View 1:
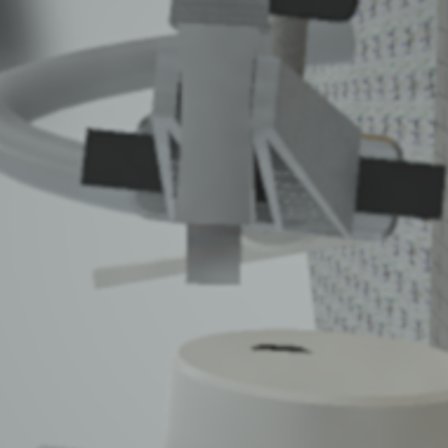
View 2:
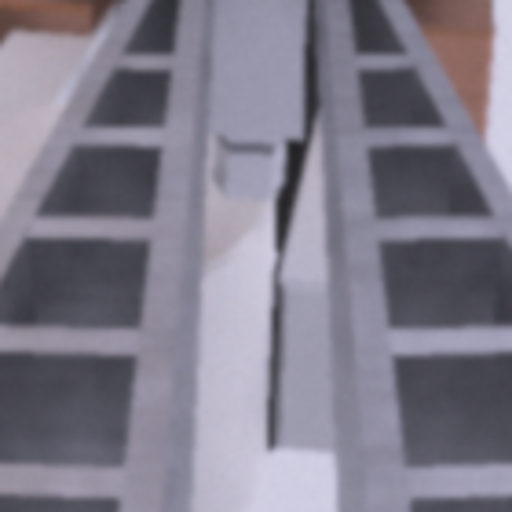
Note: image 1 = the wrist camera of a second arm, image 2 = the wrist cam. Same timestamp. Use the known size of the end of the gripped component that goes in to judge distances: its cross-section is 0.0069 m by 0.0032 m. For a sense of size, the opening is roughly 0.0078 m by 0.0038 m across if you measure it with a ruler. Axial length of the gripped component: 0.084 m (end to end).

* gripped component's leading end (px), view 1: (214, 282)
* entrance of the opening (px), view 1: (280, 348)
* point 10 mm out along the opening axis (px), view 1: (287, 265)
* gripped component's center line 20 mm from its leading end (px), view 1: (218, 126)
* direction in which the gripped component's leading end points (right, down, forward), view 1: [-0.04, 1.00, 0.09]
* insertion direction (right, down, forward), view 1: [-0.08, 1.00, 0.00]
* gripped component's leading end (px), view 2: (247, 191)
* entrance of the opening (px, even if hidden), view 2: (157, 201)
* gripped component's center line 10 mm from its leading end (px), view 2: (253, 101)
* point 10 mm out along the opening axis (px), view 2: (156, 120)
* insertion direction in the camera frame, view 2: [-0.02, 0.91, 0.42]
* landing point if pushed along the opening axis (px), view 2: (246, 243)
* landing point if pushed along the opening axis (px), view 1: (210, 332)
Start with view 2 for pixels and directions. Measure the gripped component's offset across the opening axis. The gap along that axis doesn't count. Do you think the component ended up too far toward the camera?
Yes
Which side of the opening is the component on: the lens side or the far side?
the lens side
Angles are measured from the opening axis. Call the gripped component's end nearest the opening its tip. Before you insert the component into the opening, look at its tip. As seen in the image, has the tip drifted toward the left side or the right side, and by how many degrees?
The left side, 3 degrees
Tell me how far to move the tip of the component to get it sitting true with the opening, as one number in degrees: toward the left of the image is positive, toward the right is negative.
-3°
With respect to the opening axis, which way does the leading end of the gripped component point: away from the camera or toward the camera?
toward
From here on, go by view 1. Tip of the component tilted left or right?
Right
